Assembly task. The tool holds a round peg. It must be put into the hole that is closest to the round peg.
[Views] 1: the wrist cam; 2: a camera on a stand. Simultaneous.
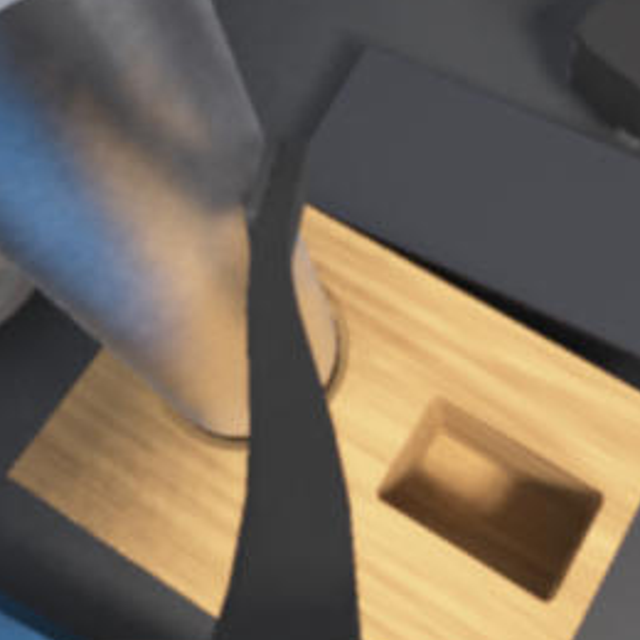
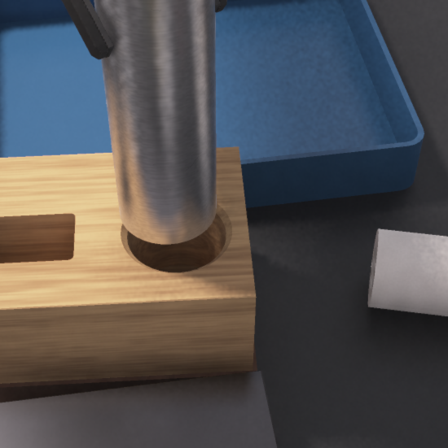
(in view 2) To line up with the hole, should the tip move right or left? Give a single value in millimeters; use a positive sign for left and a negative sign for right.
-2.3
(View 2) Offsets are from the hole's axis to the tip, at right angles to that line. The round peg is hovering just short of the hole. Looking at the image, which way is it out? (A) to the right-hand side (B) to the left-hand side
B
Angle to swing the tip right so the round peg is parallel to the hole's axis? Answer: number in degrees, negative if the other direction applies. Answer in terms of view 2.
0.0
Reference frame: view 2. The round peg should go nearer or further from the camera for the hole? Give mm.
Nearer, 1.0 mm.
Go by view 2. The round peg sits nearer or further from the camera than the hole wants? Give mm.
Further, 1.0 mm.
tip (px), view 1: [247, 345]
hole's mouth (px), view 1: [249, 349]
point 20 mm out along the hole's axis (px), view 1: [227, 317]
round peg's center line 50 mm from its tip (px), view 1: [177, 244]
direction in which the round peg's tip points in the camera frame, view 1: [0.00, 0.42, 0.91]
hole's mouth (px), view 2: [176, 230]
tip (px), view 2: [168, 208]
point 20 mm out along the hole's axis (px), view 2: [174, 187]
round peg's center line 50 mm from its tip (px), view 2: [160, 84]
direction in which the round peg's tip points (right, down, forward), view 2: [0.01, 0.64, 0.77]
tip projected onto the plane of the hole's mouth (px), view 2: [169, 229]
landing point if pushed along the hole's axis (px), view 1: [257, 360]
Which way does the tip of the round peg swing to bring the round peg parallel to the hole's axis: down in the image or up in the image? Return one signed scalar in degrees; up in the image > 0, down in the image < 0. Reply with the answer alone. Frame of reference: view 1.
0.0
